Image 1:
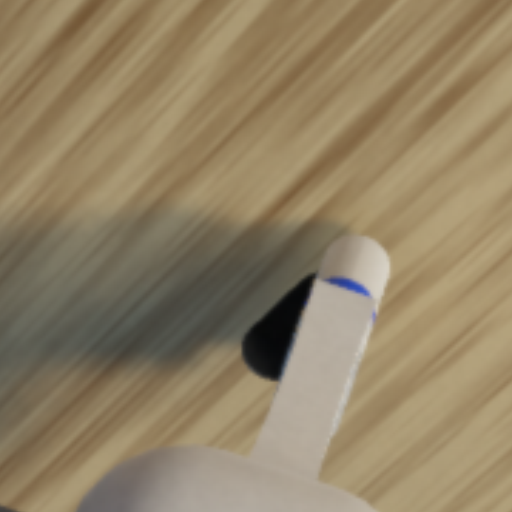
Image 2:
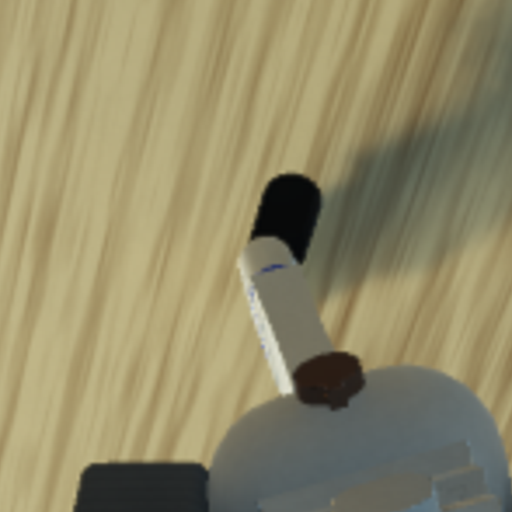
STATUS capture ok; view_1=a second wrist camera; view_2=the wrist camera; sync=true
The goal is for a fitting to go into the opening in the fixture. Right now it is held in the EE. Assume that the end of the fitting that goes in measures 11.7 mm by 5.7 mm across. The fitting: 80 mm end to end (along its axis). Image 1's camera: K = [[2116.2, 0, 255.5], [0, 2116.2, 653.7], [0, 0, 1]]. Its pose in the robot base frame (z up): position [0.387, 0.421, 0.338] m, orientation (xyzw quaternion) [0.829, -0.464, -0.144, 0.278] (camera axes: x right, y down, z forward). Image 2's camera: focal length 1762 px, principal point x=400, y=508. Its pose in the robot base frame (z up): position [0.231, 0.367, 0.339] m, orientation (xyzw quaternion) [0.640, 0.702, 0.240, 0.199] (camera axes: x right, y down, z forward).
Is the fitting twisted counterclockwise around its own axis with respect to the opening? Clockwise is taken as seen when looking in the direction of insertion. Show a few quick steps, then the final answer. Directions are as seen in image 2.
Across its tip, its midline runs from x=247, y=292 to x=296, y=278
Matched to the opening, that would run from x=247, y=280 to x=296, y=290
So it's rolled about 28° counterclockwise
Answer: yes

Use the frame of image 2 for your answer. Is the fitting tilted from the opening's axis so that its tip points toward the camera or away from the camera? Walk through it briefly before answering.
Tip at x=271, y=285
30 mm back along its center line: x=322, y=411
If it were straight, that would be at x=261, y=445
The difference has a component of 33.5 px toward the camera
At about 9.09 px/mm, that's 33.5 / 9.09 = 3.7 mm
Its back end leans asin(3.7 / 30) = 7° that way, so its tip points away from the camera
Answer: away

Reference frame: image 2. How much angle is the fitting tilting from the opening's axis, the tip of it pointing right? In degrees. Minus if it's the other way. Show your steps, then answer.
Tip at x=271, y=285
30 mm back along its center line: x=322, y=411
If it were straight, that would be at x=261, y=445
The difference has a component of 58.4 px right
At about 10.94 px/mm, that's 58.4 / 10.94 = 5.3 mm
Its back end leans asin(5.3 / 30) = 10° that way, so its tip points left
Answer: -10

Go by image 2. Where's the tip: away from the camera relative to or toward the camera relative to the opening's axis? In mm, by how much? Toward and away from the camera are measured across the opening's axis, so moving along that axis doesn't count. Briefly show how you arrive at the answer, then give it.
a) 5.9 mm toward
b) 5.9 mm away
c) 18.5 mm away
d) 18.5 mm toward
Image 2: tip at x=271, y=285, opening at x=284, y=225
Image 1: tip at x=347, y=292, opening at x=300, y=326
Let g be the gap along the axis, d the offset away from image 2's camera, and s the offset to the right in image 2
s ≈ -1.0 mm
In image 2 it looks 6.3 mm out along the axis: 0.46 g + 0.89 d = 6.3
In image 1 it looks -2.6 mm out along the axis: 0.47 g - 0.71 d - 0.52 s = -2.6
Solving: g = 2.3 mm, d = 5.9 mm
Answer: b
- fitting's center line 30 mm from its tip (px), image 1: x=282, y=477
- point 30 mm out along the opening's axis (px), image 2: x=276, y=377
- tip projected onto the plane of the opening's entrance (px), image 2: x=272, y=274
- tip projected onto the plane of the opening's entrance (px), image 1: x=346, y=279

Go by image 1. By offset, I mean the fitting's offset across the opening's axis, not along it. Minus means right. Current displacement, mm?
-4.3 mm

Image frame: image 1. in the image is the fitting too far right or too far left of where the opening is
too far right
